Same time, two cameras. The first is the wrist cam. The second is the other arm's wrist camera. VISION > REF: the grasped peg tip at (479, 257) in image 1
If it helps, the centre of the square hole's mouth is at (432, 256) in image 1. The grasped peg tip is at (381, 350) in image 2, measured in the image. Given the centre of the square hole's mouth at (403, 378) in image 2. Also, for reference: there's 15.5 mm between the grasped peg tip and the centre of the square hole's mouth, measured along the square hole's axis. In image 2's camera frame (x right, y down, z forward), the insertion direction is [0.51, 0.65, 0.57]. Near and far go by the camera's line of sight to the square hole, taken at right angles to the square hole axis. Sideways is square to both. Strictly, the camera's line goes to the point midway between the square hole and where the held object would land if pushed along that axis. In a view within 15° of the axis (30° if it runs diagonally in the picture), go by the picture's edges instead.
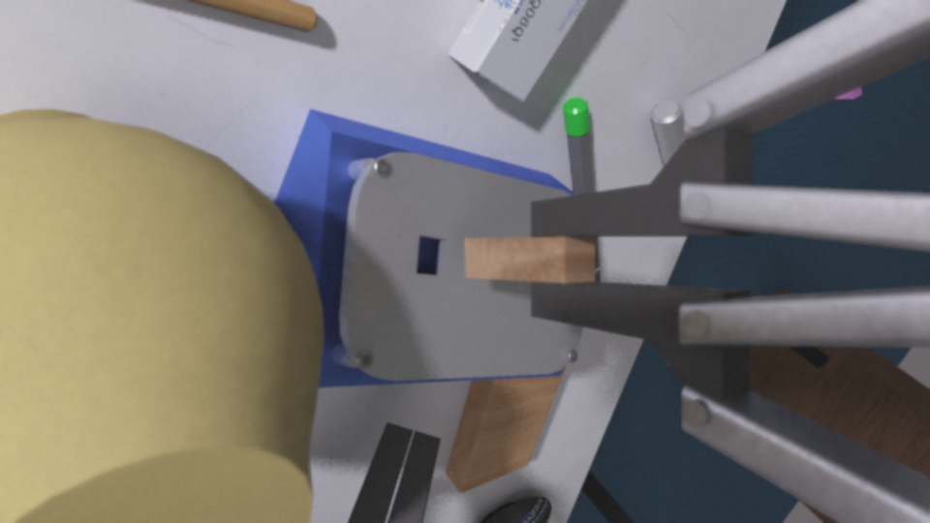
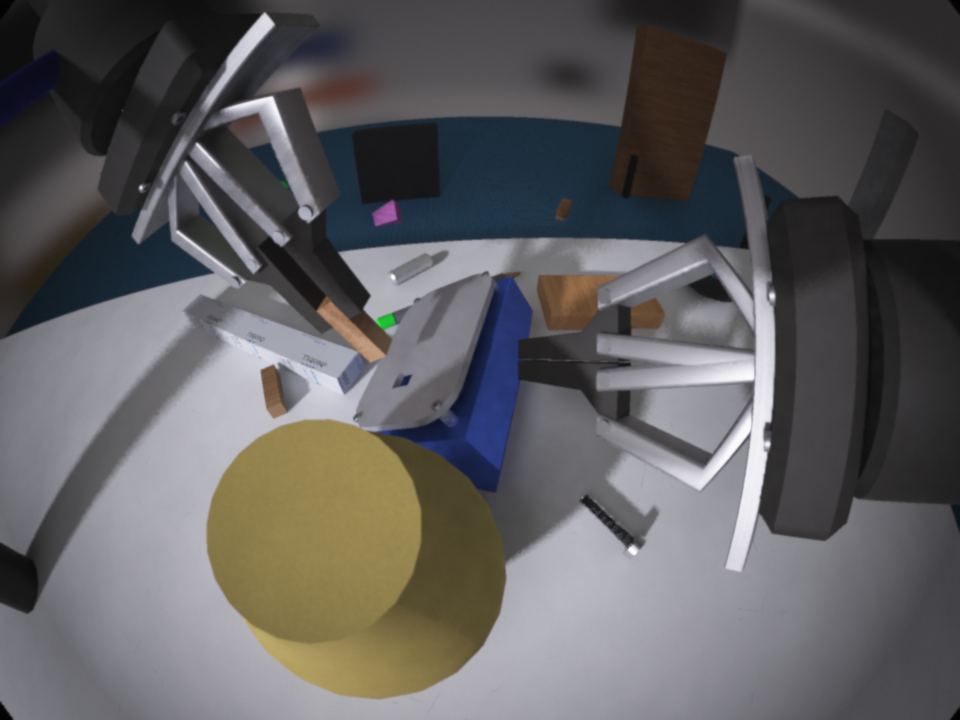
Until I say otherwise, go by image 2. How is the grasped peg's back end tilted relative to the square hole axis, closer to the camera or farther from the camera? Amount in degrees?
Closer, 1°
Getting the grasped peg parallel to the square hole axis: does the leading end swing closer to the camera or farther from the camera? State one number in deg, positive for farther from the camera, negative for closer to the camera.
-1
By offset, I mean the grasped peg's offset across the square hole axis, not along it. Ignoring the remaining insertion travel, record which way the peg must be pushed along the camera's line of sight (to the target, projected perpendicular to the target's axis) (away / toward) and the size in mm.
Toward, 1 mm
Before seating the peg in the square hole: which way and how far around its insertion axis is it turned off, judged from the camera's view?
counterclockwise 6°
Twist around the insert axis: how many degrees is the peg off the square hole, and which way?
6°, counterclockwise
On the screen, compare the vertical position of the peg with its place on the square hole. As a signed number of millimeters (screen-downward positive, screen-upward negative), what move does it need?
+1 mm
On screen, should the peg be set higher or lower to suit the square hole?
lower
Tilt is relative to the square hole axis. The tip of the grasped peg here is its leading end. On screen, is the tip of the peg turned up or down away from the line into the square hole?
up
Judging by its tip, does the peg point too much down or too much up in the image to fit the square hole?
up
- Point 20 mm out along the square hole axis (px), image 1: (487, 257)
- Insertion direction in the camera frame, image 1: [-0.68, -0.02, 0.73]
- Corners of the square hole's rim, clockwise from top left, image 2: (399, 371), (415, 367), (407, 385), (391, 388)
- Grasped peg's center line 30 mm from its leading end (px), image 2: (330, 300)
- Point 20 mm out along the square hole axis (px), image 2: (372, 346)
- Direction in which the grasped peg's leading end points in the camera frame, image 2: [0.52, 0.61, 0.60]
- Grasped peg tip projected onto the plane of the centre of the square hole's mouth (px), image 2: (404, 374)
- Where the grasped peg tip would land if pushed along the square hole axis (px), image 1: (437, 256)
